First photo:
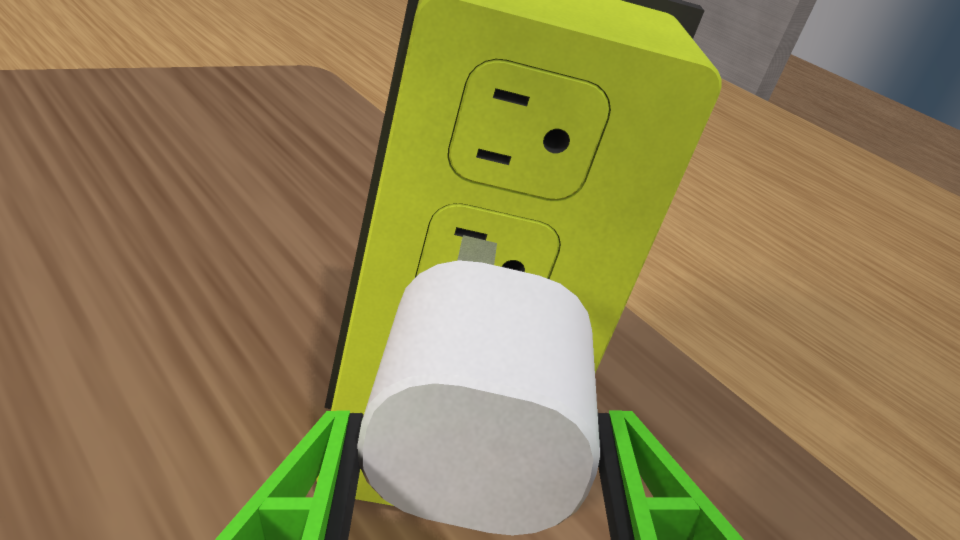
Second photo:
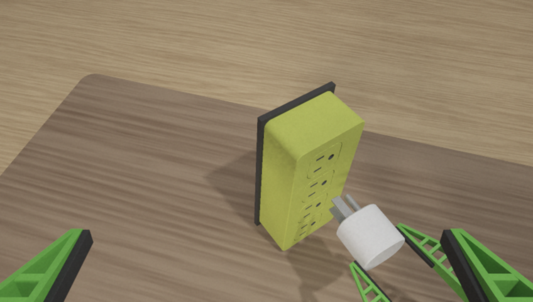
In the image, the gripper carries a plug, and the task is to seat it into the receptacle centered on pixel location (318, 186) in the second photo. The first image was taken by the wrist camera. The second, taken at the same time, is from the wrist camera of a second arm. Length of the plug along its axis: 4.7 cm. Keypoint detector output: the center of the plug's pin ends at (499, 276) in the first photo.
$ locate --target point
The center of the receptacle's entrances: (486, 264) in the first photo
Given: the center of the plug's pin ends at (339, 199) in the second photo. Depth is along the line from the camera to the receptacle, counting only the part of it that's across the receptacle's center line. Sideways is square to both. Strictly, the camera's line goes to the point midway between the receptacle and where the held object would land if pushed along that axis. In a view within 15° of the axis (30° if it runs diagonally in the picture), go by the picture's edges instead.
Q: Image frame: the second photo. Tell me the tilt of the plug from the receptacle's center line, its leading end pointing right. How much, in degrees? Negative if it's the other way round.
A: 4
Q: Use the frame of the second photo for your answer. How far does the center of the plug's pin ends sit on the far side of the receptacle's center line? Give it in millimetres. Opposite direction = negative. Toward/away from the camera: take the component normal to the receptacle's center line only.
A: -9.9
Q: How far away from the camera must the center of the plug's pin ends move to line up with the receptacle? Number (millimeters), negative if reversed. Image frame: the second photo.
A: 9.9
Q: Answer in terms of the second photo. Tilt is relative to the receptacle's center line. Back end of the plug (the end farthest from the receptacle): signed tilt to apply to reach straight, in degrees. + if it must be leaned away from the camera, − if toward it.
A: 3°
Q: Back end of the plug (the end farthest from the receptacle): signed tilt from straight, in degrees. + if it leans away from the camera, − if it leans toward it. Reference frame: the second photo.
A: -3°
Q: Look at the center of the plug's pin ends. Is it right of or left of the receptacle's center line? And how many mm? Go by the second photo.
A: 4.8 mm right
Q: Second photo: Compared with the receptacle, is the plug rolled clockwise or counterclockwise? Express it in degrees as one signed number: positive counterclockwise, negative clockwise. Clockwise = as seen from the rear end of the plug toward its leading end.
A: 3
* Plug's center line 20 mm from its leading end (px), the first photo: (491, 341)
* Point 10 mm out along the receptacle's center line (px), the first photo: (487, 290)
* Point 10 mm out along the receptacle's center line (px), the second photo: (327, 196)
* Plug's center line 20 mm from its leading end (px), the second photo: (357, 221)
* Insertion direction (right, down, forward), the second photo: [-0.58, -0.65, 0.49]
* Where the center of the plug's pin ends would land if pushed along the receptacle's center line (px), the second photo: (319, 178)
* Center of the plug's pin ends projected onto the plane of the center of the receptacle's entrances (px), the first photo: (497, 220)
